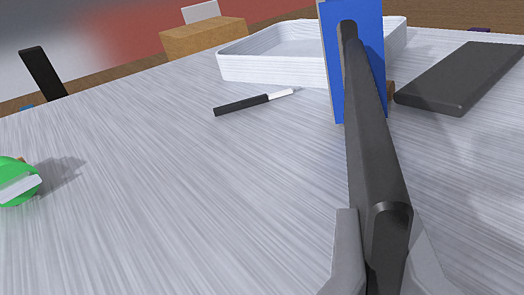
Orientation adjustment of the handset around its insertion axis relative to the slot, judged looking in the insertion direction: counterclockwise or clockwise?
counterclockwise
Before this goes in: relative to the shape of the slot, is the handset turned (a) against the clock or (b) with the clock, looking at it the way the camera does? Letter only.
b
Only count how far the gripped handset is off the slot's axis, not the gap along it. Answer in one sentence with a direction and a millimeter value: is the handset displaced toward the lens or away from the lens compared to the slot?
It is displaced 7 mm away from the lens.
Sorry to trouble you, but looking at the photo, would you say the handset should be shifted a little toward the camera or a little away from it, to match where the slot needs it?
toward
